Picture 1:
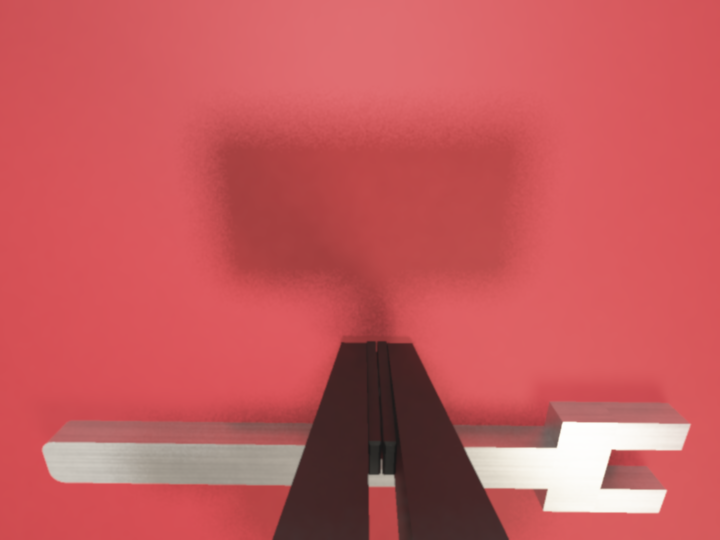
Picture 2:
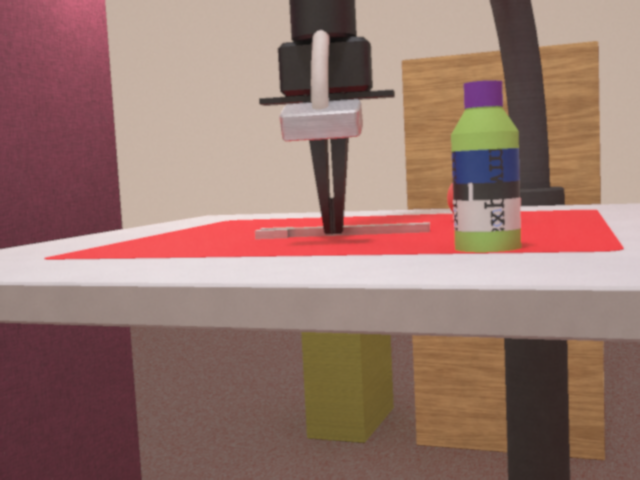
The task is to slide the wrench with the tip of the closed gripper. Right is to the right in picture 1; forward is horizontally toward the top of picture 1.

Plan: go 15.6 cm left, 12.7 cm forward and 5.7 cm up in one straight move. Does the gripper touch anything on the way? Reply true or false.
true
